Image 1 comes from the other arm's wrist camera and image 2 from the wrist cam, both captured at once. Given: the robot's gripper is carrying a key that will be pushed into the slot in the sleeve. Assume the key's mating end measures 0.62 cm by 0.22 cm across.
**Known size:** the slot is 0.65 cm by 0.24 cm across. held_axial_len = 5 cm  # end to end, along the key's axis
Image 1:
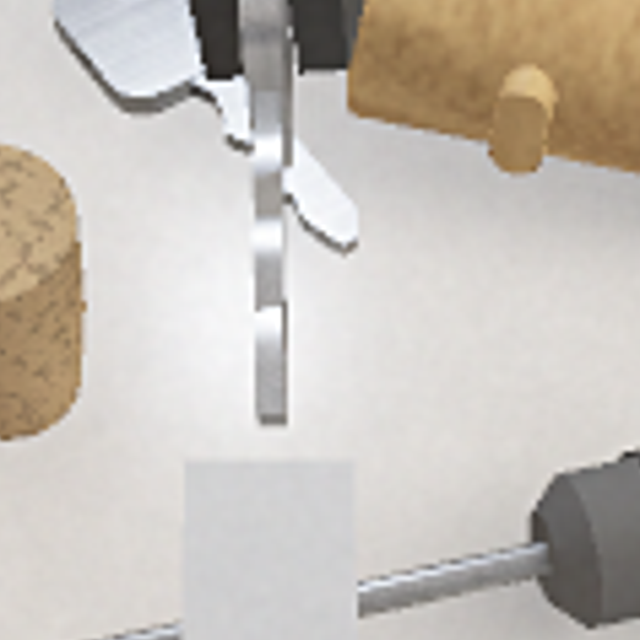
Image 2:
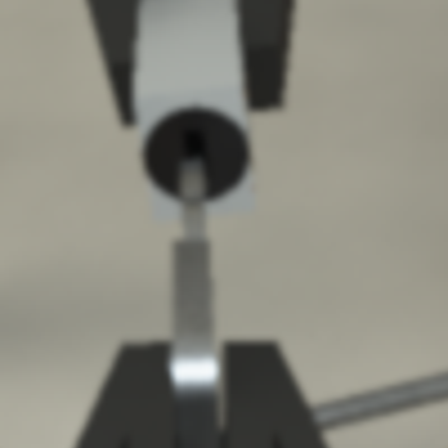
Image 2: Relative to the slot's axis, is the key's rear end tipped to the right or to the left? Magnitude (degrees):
Right, 1°
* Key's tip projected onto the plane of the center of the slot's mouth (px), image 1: [271, 499]
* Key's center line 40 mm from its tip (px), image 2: [198, 389]
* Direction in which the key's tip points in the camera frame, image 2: [0.00, -0.54, 0.84]
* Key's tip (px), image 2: [192, 168]
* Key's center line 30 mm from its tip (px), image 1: [267, 104]
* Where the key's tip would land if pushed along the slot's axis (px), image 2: [192, 139]
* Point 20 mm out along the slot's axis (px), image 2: [197, 247]
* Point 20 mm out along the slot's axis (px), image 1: [269, 289]
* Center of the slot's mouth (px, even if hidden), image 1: [269, 512]
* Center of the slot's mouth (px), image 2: [196, 155]
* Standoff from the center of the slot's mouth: 6.7 mm
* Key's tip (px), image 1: [271, 420]
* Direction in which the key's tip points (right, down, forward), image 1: [0.01, 0.92, -0.40]
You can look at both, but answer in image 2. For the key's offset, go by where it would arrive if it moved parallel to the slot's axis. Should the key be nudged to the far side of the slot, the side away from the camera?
Yes
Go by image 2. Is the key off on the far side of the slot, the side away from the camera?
No
